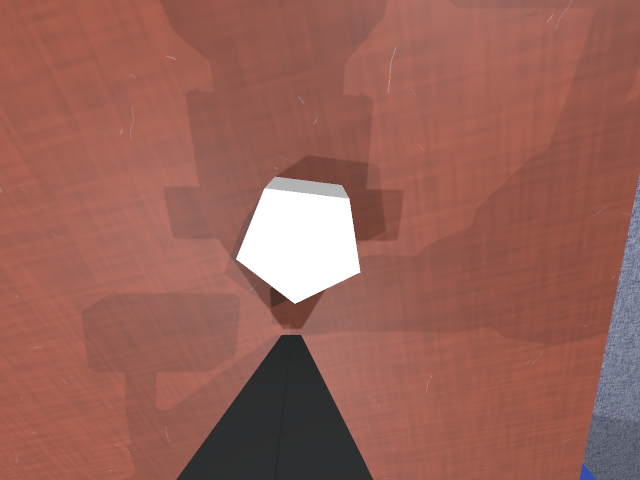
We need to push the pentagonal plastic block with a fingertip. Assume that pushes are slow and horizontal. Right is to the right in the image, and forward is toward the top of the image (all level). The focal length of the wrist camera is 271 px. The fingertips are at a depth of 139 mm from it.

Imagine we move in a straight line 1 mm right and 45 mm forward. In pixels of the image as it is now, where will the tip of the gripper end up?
(289, 260)

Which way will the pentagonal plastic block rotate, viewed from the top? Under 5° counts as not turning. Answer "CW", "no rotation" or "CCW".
no rotation
